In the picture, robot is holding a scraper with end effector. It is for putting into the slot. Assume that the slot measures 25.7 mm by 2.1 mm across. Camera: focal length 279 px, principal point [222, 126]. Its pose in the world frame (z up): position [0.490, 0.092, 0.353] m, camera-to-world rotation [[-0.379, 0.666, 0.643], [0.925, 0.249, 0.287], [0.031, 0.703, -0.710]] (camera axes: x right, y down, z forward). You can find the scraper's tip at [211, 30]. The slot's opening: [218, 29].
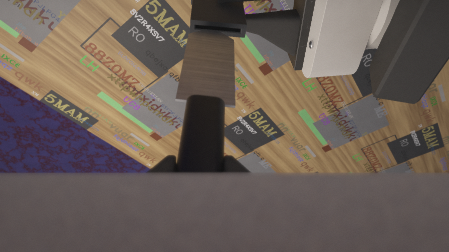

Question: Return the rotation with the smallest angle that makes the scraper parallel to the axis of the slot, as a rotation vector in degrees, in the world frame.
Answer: [-2, -1, 0]

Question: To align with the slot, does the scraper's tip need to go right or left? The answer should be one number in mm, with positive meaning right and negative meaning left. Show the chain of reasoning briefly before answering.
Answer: Tip at [211, 30], slot at [218, 29]
Gap along the axis ≈ 0.3 mm
Pushed straight in, it lands at [211, 30]
Its miss has a component of 6.3 px left
Scale that way ≈ 1.78 px/mm
Offset = 6.3 / 1.78 = 3.5 mm
So: 3.5

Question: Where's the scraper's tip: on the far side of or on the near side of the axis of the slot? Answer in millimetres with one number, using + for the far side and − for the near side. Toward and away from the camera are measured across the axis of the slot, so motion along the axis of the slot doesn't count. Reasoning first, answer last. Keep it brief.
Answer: Tip at [211, 30], slot at [218, 29]
Gap along the axis ≈ 0.3 mm
Pushed straight in, it lands at [211, 30]
Its miss has a component of 1.2 px to the far side
Scale that way ≈ 1.66 px/mm
Offset = 1.2 / 1.66 = 0.7 mm
So: 0.7

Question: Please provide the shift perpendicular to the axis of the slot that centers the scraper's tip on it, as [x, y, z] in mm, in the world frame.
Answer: [-2.0, 3.0, 0.0]

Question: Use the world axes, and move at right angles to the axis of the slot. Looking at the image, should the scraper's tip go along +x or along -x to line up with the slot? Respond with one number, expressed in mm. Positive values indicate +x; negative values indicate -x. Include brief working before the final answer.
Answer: Move right ≈ 3.5 mm, along [-0.37, 0.93, 0.00]
Move to the far side ≈ -0.8 mm, along [0.93, 0.37, -0.04]
x: 3.5 × -0.37 + -0.8 × 0.93 = -2.0 mm
So: -2.0

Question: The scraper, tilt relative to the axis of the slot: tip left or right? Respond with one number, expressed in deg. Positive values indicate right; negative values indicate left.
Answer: 2

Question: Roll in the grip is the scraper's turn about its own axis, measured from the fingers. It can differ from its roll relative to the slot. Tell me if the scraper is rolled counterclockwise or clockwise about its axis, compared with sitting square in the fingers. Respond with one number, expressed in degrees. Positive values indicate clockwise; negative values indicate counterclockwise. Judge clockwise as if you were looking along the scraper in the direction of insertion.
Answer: 5

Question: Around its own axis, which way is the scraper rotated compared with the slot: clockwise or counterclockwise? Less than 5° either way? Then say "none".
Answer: none
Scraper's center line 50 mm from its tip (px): [207, 86]
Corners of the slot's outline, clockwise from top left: [195, 25], [241, 29], [240, 32], [195, 28]
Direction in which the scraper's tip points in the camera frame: [0.02, -0.73, 0.68]
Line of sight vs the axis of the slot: 28°
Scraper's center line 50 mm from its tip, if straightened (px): [211, 87]
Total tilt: 2°
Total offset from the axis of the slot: 3.6 mm
